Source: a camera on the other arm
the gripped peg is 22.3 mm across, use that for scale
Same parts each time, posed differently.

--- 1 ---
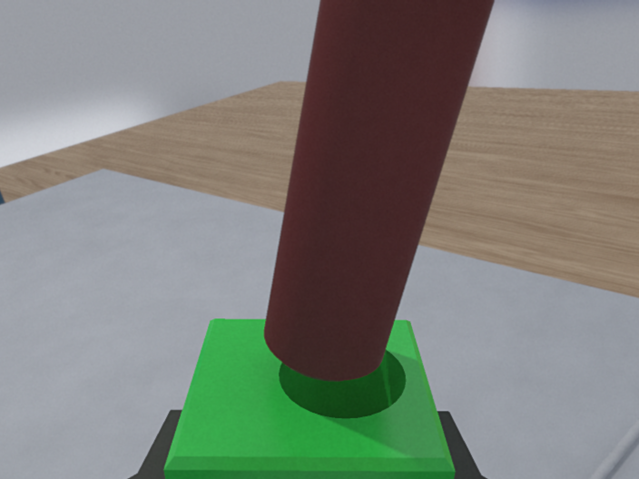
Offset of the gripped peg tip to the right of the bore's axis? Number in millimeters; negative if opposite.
-3.8

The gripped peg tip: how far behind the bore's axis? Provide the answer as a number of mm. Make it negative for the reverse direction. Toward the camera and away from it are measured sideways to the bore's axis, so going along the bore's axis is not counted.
+2.1

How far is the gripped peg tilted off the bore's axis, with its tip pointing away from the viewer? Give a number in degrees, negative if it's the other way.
0

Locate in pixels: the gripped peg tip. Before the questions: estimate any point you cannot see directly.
(322, 348)

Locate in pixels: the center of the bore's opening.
(342, 373)

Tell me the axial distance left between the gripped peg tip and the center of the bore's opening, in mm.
4.0 mm

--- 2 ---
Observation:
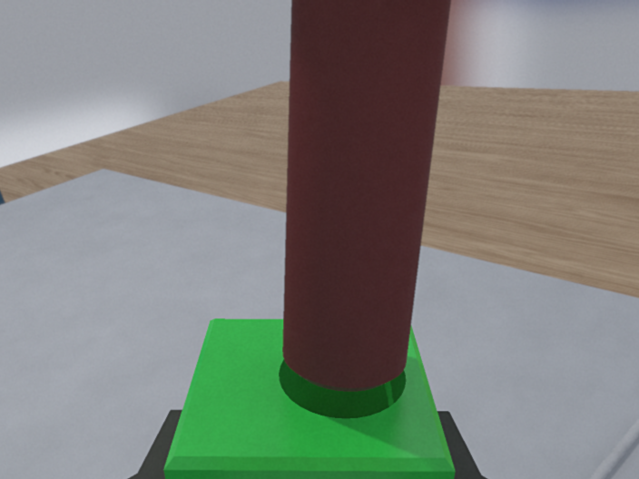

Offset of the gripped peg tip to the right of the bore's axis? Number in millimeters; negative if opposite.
+0.2

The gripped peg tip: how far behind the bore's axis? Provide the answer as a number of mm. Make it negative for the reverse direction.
-0.2

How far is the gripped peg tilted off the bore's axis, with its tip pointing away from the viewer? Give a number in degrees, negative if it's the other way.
-7

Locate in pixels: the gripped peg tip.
(343, 362)

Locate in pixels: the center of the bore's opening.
(342, 373)

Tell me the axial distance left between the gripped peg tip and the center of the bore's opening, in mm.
2.6 mm

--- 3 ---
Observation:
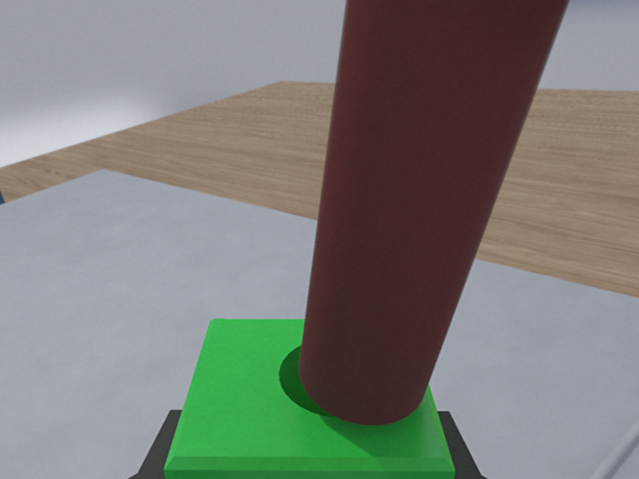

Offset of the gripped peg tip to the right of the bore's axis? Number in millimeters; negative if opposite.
+3.4

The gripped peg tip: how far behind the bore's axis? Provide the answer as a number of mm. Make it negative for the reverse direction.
-3.6

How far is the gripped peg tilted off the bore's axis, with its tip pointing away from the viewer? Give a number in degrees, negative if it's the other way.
+9

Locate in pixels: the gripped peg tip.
(360, 378)

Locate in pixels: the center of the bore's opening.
(342, 373)

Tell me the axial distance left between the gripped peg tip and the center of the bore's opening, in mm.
2.0 mm
